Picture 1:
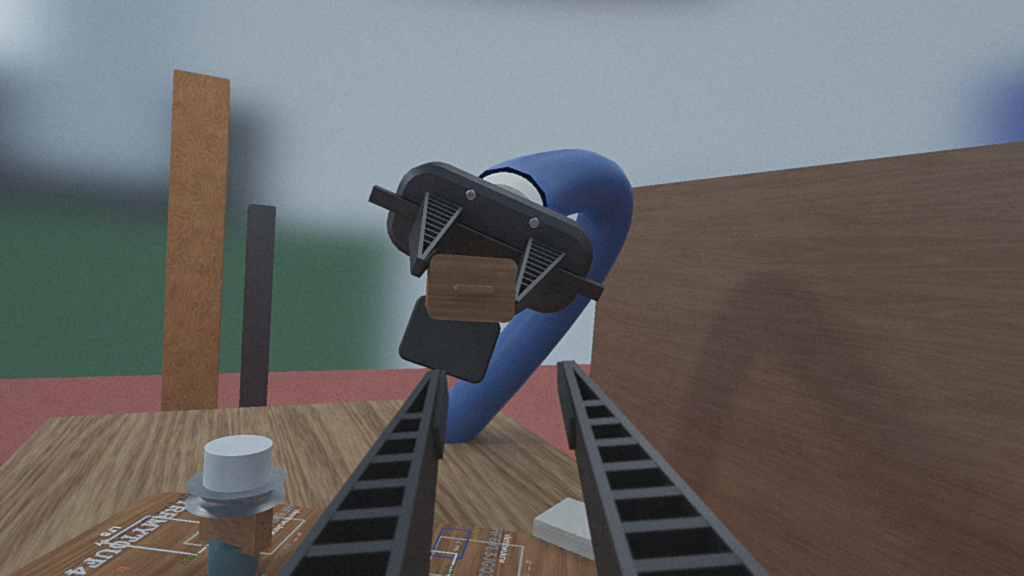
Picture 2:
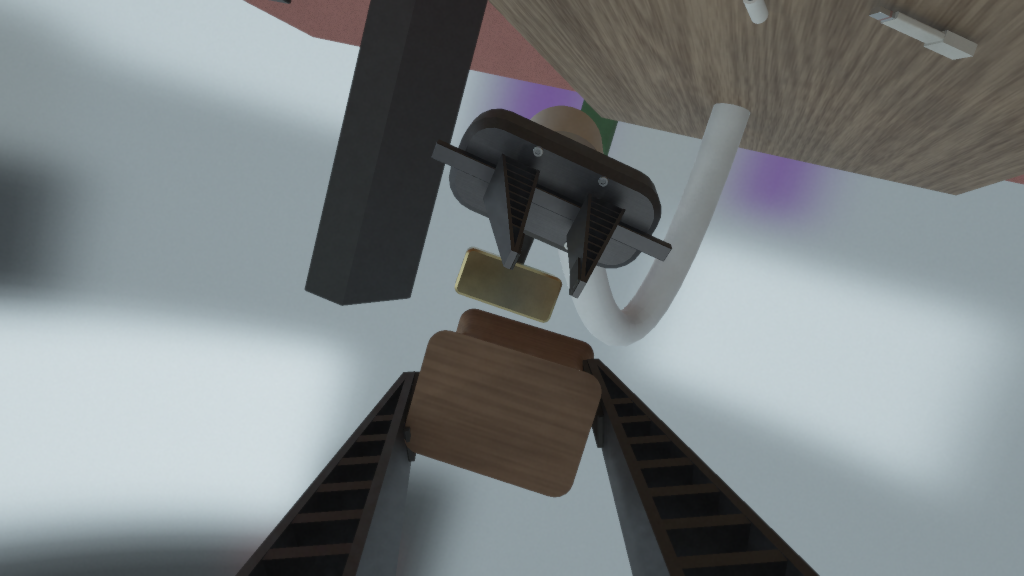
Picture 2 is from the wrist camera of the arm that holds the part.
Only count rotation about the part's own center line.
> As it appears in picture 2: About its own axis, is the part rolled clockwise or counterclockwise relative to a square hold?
clockwise
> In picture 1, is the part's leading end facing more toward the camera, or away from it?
toward
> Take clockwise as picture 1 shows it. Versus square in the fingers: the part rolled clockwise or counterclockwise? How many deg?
20.0 degrees counterclockwise
